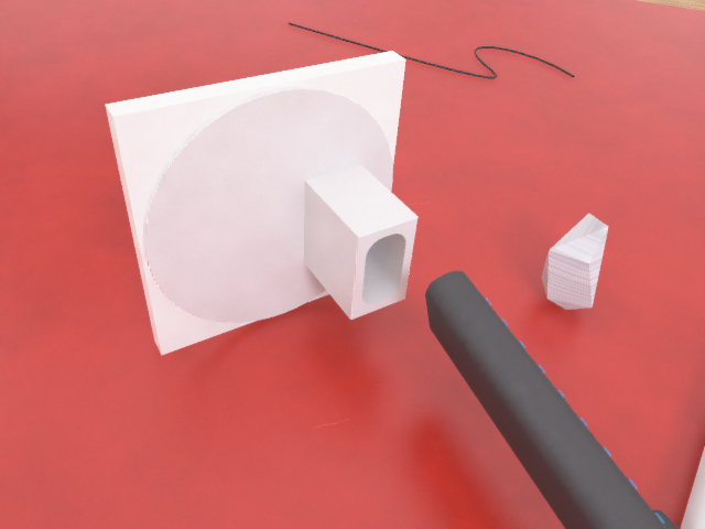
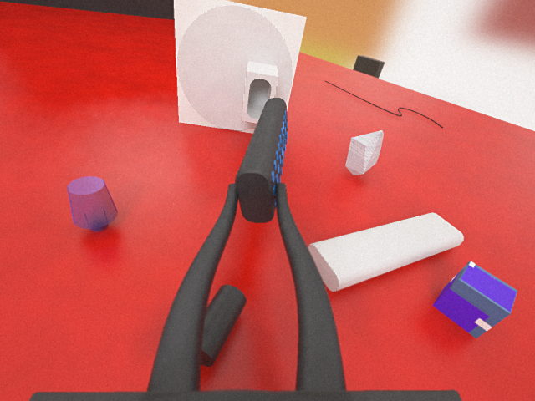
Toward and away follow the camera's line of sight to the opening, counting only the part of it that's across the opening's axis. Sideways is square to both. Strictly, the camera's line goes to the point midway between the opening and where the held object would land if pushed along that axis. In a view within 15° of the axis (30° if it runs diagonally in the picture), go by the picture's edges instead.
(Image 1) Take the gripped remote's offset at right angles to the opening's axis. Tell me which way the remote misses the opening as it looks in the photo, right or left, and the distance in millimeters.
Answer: Right, 10.3 millimeters
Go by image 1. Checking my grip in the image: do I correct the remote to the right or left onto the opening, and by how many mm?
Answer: Left, 10.3 mm
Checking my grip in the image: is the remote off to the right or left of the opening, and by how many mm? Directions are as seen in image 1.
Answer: Right, 10.3 mm
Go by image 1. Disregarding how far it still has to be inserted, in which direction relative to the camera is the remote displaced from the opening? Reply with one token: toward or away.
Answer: away
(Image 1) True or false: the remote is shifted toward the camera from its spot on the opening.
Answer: False
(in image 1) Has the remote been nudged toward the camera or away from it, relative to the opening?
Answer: Away from it
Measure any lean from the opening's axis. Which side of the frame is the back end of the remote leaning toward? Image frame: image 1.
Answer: Left
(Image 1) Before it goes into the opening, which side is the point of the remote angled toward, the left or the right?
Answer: It's angled toward the right.
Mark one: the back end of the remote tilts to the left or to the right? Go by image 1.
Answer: left
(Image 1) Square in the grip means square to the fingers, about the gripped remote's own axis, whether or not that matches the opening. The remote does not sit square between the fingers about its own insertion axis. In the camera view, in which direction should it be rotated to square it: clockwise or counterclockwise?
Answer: Clockwise
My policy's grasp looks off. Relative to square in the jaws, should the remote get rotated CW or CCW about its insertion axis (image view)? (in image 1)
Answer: CW
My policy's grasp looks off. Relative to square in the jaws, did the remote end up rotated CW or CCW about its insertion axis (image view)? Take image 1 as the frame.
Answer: CCW
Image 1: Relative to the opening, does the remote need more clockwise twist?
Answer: Yes.
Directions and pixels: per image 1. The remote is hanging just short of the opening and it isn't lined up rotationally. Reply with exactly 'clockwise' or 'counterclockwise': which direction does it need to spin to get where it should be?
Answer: clockwise
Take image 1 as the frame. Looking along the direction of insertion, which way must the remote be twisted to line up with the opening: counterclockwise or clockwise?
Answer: clockwise
